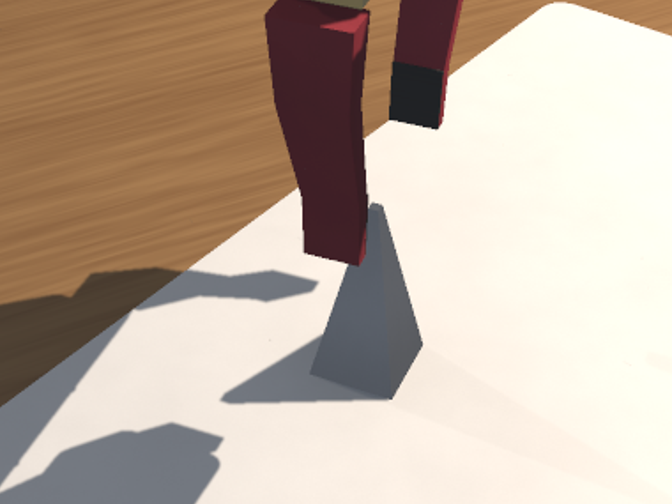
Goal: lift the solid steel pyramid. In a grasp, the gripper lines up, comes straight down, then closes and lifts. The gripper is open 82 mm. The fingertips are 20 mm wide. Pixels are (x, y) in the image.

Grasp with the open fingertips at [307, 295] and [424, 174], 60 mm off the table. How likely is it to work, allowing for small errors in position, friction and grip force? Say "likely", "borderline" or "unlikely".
likely
